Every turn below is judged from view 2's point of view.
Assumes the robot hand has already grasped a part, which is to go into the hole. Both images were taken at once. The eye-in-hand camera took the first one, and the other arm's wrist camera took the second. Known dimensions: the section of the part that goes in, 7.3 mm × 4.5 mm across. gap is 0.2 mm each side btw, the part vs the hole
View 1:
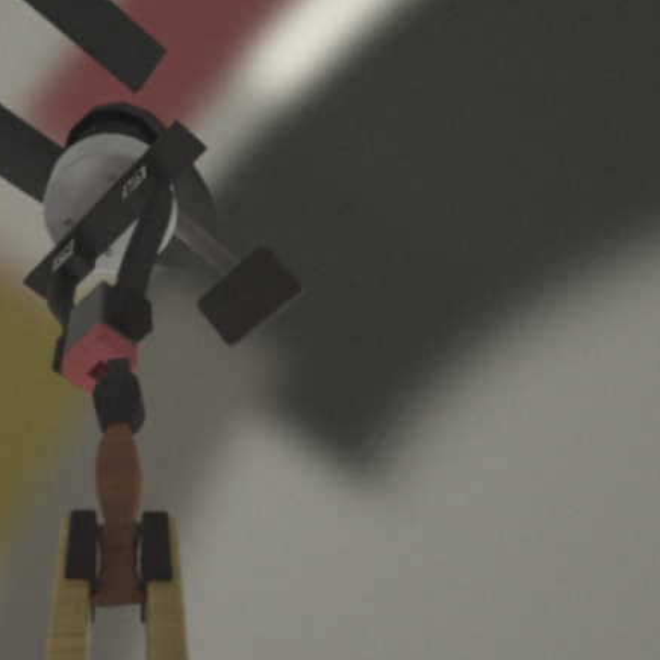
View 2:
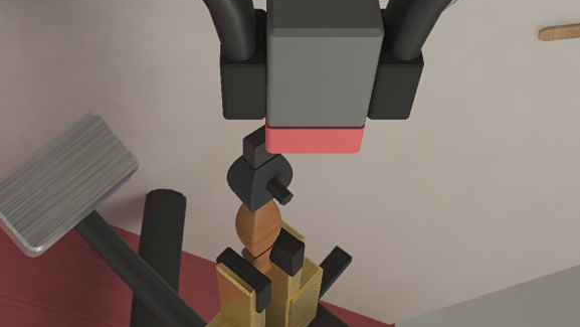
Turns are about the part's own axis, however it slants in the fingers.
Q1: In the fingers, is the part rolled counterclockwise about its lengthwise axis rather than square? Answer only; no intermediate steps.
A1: no

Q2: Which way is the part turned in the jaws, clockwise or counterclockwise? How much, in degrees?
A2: 11 deg clockwise

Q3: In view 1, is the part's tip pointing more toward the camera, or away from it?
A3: away
